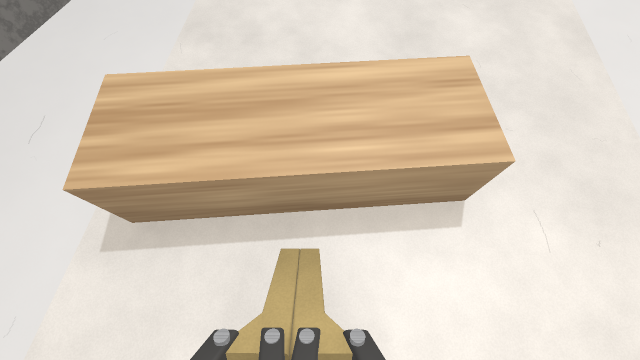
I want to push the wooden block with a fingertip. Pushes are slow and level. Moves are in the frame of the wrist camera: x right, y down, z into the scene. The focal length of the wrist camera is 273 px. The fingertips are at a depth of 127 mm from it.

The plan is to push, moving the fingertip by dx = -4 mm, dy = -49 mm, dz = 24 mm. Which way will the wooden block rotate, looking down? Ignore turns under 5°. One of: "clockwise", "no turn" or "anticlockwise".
no turn

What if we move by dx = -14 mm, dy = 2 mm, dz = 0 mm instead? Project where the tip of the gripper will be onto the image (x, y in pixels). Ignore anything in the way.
(270, 272)

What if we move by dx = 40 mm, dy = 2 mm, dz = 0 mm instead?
(387, 271)

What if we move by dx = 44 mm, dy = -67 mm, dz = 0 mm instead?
(394, 122)

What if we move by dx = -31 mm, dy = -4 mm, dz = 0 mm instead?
(233, 259)
